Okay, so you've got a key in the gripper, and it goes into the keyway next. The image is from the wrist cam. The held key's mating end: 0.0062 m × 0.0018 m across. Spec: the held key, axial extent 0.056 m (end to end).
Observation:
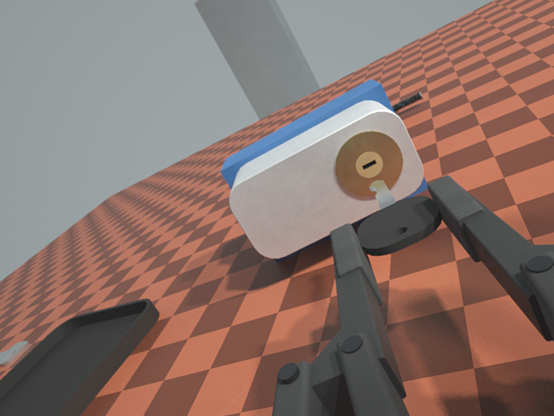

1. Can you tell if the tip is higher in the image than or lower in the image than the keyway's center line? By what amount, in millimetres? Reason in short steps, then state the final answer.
Tip at [375, 183], keyway at [369, 164]
Gap along the axis ≈ 23.4 mm
Pushed straight in, it lands at [365, 167]
Its miss has a component of 2.9 px down in the image
Scale that way ≈ 2.14 px/mm
Offset = 2.9 / 2.14 = 1.4 mm
Final answer: Lower, 1.4 mm
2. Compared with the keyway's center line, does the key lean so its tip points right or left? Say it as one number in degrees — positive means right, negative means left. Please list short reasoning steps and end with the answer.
Tip at [375, 183]
50 mm back along its center line: [402, 234]
If it were straight, that would be at [407, 232]
The difference has a component of 4.3 px left
At about 3.31 px/mm, that's 4.3 / 3.31 = 1.3 mm
Its back end leans asin(1.3 / 50) = 1° that way, so its tip points right
Final answer: 1
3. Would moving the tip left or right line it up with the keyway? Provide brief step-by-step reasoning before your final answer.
Tip at [375, 183], keyway at [369, 164]
Gap along the axis ≈ 23.4 mm
Pushed straight in, it lands at [365, 167]
Its miss has a component of 3.5 px left
Scale that way ≈ 2.21 px/mm
Offset = 3.5 / 2.21 = 1.6 mm
Final answer: Right
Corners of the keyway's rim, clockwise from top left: [361, 166], [374, 159], [376, 163], [363, 170]
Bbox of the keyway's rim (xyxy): [361, 159, 376, 170]
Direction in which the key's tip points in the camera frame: [0.03, -0.35, 0.94]
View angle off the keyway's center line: 18°
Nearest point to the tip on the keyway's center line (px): [379, 180]
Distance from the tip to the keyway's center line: 2.1 mm
